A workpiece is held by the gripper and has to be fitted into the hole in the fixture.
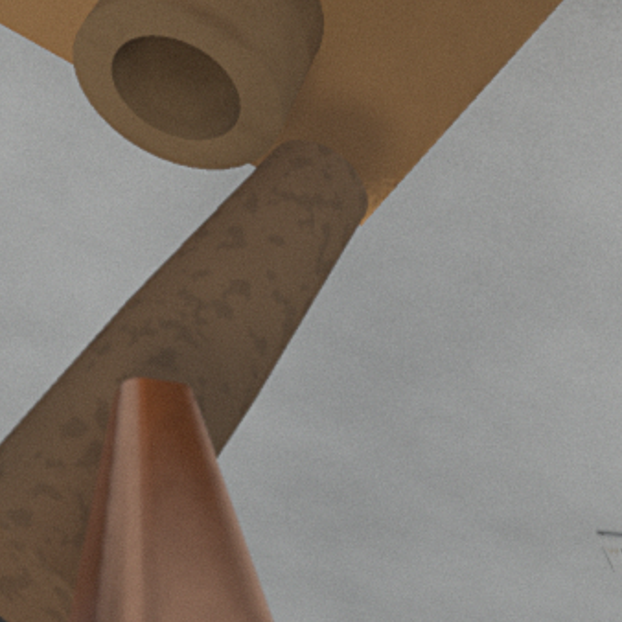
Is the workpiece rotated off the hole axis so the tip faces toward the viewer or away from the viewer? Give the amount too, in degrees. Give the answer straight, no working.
away, 2 deg
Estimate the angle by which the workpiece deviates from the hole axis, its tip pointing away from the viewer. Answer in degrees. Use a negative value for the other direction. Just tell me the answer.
2
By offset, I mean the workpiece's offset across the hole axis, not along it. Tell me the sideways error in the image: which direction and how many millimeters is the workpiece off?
Right, 15.9 mm
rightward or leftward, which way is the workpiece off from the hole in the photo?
rightward
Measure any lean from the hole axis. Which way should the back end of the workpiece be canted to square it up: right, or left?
It should be canted right.
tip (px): [317, 185]
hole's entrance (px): [175, 89]
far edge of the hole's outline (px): [158, 130]
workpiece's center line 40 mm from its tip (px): [49, 534]
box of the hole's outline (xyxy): [111, 35, 240, 140]
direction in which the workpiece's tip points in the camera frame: [0.51, -0.53, 0.68]
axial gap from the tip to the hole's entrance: 4.2 mm
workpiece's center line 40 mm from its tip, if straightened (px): [143, 603]
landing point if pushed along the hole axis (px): [330, 153]
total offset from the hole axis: 16.0 mm
